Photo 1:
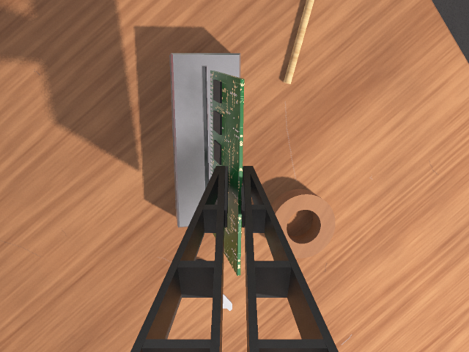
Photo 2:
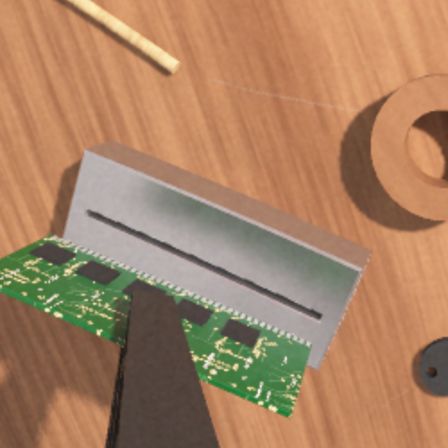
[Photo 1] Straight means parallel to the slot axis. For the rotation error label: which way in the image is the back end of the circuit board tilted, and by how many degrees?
Right, 6.0°
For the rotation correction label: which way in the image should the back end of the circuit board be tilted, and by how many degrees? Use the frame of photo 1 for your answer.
Left, 6.0°
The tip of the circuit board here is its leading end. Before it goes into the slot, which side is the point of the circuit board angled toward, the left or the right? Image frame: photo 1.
It's angled toward the left.
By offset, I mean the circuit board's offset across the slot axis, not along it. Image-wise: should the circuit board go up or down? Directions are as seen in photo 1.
Up
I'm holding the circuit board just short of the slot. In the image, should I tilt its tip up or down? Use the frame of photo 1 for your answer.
Down
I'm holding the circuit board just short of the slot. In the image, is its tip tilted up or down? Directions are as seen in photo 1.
Up
